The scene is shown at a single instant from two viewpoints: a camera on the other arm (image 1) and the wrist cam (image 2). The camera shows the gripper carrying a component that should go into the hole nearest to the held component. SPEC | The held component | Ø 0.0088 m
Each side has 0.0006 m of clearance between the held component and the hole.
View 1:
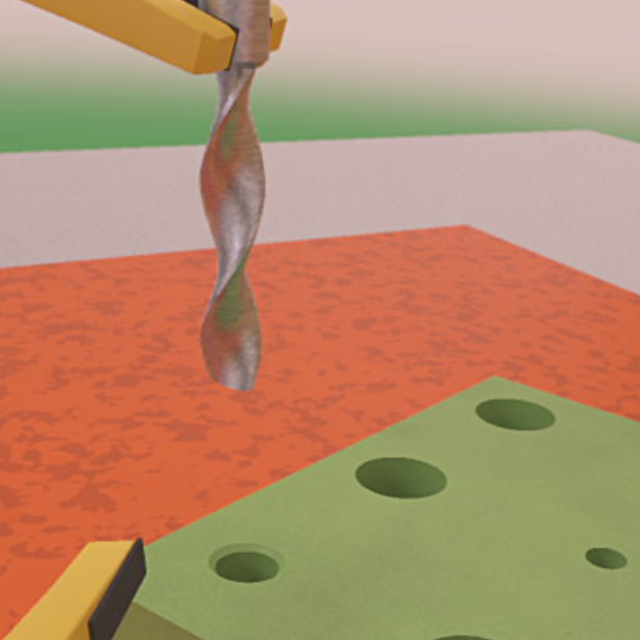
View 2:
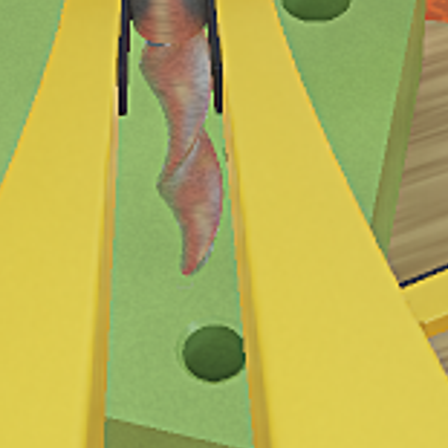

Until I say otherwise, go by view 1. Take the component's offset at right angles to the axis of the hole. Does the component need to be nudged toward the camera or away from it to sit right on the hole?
Toward it

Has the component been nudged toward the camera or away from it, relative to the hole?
Away from it

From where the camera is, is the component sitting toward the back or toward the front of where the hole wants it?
back

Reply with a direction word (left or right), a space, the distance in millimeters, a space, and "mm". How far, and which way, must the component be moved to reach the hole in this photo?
right 3 mm

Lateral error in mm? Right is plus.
-3 mm
